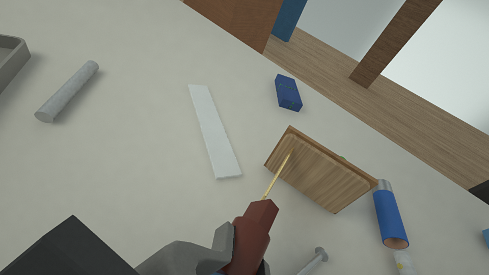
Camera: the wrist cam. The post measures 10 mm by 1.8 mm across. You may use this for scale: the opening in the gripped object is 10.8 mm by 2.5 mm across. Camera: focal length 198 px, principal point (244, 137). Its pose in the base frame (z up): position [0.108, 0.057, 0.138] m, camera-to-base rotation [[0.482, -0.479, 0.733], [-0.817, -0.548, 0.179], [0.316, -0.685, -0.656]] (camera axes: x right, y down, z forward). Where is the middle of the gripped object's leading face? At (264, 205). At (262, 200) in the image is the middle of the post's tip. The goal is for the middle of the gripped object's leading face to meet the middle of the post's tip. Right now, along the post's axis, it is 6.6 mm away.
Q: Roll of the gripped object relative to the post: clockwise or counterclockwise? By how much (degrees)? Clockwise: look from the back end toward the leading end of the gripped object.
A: clockwise, 26°
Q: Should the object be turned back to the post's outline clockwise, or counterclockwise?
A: counterclockwise
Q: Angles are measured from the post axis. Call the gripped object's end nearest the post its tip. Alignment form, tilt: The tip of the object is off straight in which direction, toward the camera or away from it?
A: The tip is off straight by 5° toward the camera.
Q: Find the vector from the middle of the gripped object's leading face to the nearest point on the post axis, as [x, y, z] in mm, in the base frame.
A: [0.0, 2.0, -6.5]
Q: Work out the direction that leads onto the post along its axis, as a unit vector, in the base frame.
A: [1.00, 0.00, 0.00]
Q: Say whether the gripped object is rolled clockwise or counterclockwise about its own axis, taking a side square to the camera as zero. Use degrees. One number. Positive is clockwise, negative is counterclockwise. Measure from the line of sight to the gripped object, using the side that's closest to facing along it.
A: 33
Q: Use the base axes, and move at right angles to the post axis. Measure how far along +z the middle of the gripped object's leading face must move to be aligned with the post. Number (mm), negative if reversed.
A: -6.5
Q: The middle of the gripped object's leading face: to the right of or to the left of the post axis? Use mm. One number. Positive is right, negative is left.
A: 2.6
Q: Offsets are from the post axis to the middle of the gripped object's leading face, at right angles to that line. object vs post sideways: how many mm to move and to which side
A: 2.6 mm, left
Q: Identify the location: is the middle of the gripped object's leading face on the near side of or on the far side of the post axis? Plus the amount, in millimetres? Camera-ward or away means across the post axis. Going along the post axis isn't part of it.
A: near side, 6.3 mm
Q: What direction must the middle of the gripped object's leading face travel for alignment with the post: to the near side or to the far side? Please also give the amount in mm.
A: far side, 6.3 mm
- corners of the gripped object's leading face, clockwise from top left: (250, 201), (270, 198), (279, 209), (259, 211)
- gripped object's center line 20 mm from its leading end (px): (247, 237)
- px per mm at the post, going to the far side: 1.0
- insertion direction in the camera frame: [0.48, -0.48, 0.73]
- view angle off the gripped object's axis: 59°
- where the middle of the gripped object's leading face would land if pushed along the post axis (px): (269, 197)
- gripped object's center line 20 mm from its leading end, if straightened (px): (247, 235)
